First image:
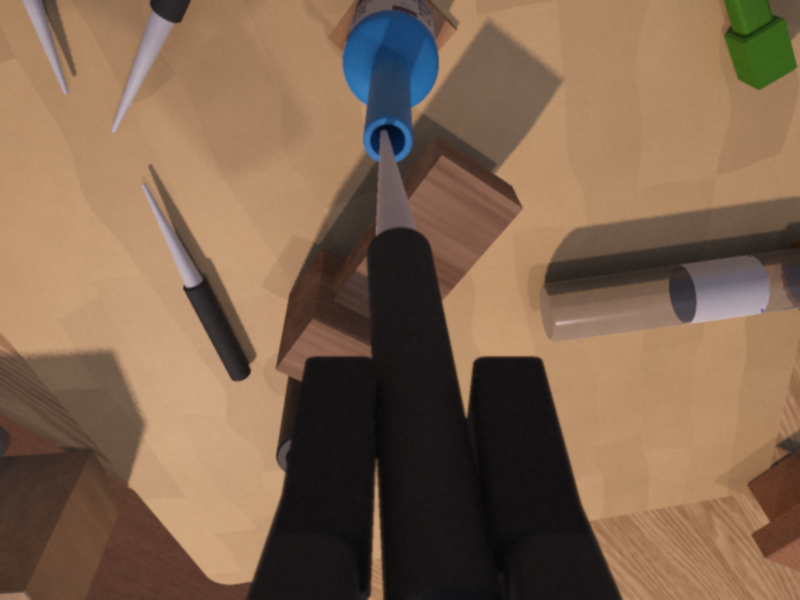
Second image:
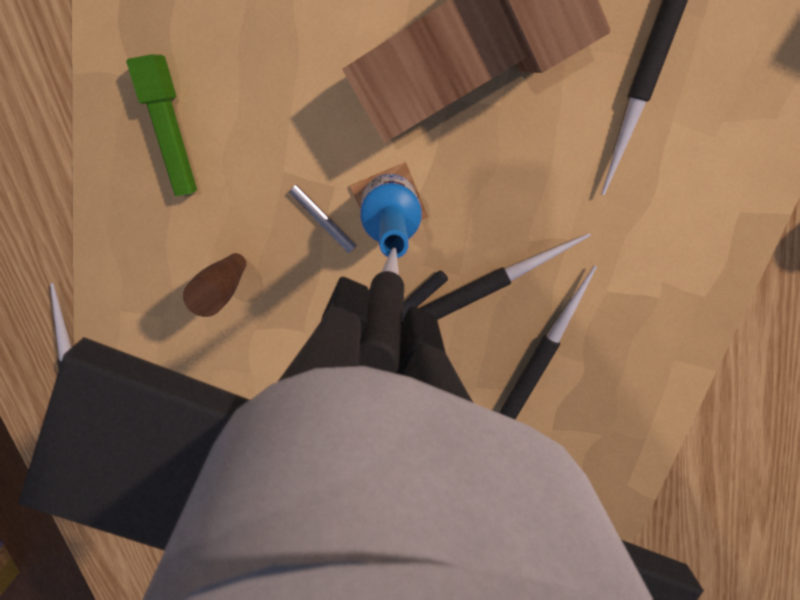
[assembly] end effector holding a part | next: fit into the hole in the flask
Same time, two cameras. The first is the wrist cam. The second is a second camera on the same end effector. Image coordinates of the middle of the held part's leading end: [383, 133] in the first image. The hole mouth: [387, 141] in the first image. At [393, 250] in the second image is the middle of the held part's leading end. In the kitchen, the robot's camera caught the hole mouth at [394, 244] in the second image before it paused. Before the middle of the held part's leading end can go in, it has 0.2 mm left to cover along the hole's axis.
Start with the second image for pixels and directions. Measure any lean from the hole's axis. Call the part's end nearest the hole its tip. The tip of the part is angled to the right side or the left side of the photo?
It is angled to the right side.

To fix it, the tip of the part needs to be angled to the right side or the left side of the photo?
It needs to be angled to the left side.

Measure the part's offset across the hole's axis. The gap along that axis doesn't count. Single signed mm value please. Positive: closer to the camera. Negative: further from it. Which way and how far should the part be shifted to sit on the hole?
2.2

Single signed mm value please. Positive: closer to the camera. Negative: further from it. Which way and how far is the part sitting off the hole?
-2.2

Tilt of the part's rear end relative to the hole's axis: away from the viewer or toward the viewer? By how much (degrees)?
toward, 2°

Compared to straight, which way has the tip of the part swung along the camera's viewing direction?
Away from the camera
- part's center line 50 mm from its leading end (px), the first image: [398, 249]
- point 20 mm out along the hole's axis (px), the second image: [395, 258]
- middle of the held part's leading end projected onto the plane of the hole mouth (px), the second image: [393, 249]
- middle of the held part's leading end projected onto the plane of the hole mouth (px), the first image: [383, 133]
